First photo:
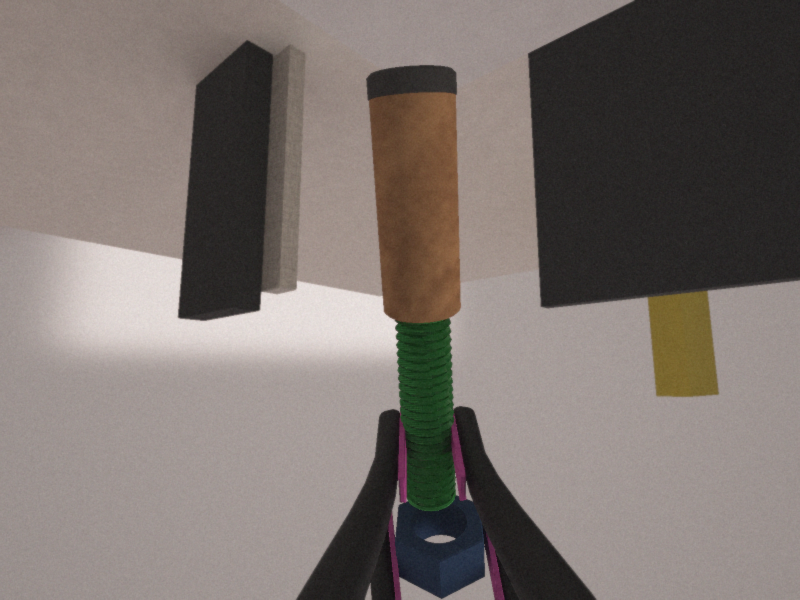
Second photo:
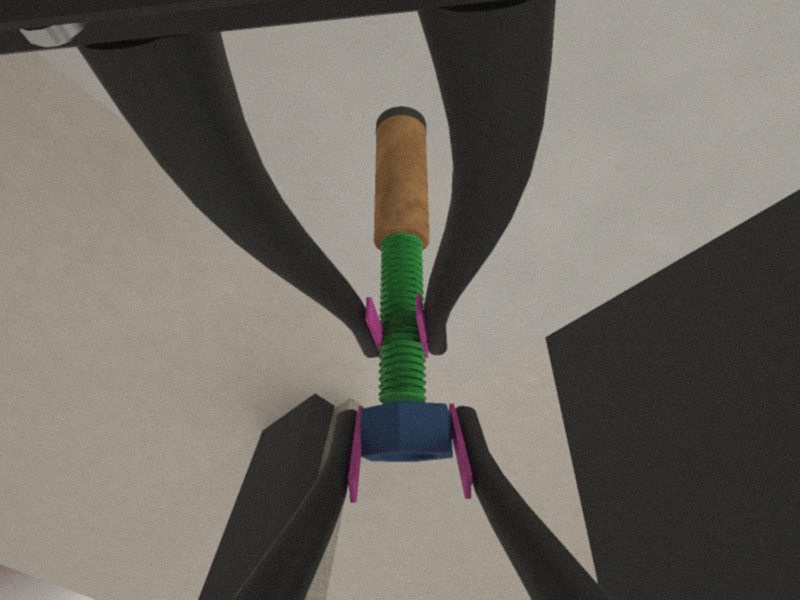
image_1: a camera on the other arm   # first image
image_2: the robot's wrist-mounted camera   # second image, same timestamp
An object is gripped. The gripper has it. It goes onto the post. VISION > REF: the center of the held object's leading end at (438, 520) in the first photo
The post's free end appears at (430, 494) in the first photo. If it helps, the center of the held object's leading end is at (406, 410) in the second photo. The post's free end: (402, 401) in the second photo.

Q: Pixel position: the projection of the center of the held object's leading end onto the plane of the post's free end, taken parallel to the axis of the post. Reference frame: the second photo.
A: (406, 396)
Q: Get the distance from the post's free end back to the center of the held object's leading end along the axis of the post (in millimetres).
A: 3.4
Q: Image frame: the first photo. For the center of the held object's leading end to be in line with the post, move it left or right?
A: Left
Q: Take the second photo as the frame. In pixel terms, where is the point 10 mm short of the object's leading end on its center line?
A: (408, 456)
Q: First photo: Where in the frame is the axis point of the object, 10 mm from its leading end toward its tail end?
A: (441, 555)
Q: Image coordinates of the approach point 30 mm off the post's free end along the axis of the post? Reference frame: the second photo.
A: (403, 539)
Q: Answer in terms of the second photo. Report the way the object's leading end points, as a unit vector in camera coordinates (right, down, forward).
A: [-0.02, -0.91, 0.41]
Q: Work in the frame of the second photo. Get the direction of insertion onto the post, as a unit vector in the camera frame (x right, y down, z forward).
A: [0.00, -0.90, 0.44]
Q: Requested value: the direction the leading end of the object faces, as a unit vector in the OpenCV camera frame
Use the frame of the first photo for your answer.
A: [-0.08, -0.95, -0.31]
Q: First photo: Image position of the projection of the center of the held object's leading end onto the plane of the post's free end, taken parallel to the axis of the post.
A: (438, 508)
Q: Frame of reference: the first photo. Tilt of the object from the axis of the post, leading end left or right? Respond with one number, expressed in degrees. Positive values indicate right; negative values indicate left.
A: -1
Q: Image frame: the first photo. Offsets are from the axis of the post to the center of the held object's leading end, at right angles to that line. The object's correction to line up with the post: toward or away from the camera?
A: Away
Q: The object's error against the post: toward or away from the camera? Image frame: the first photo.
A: Toward
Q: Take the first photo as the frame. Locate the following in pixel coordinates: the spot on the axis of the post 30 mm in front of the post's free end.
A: (435, 595)
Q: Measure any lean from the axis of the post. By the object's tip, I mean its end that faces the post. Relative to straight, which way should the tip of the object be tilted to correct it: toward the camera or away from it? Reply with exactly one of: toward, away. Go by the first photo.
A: away
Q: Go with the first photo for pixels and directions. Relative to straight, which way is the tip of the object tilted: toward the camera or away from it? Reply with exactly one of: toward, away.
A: toward
